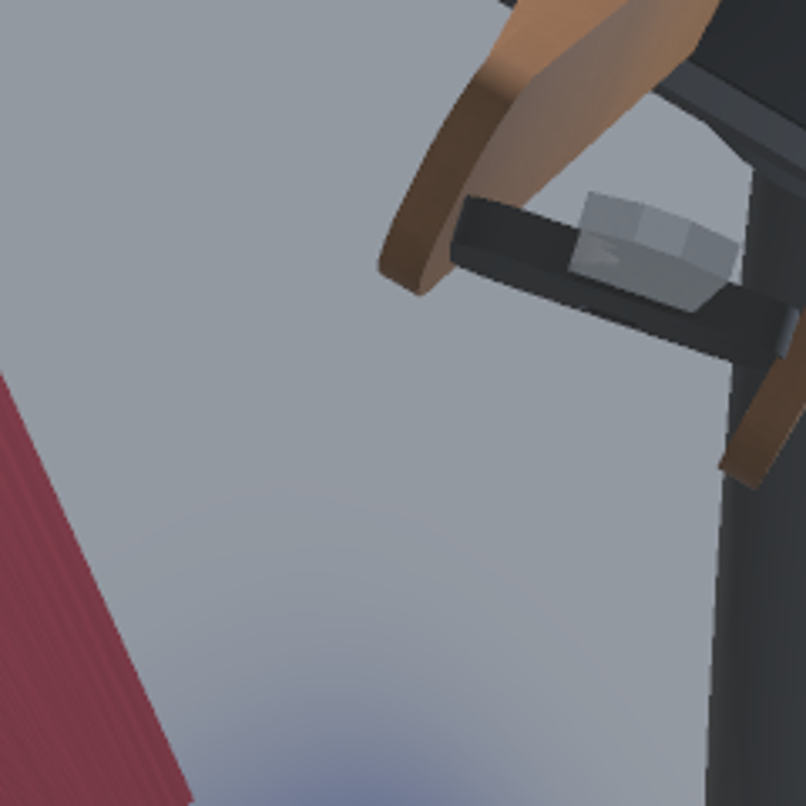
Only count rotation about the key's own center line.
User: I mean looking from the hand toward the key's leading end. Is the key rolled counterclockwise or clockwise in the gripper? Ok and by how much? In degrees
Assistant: 12° clockwise
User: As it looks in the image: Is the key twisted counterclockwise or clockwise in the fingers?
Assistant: Counterclockwise
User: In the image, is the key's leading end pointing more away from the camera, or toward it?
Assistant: Toward
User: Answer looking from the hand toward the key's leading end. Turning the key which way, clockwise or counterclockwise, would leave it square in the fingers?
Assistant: Counterclockwise
